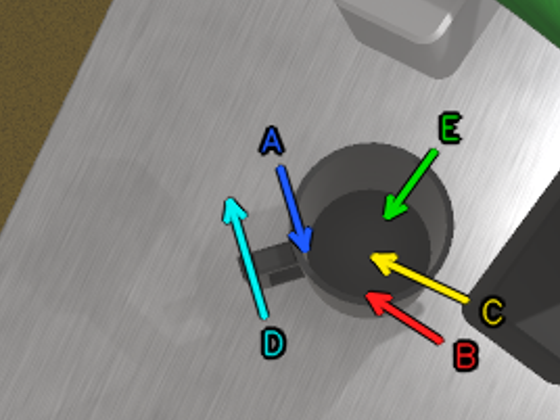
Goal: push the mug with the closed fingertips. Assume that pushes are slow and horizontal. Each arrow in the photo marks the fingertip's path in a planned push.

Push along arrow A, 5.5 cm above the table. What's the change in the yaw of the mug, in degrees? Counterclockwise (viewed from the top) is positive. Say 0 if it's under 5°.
21
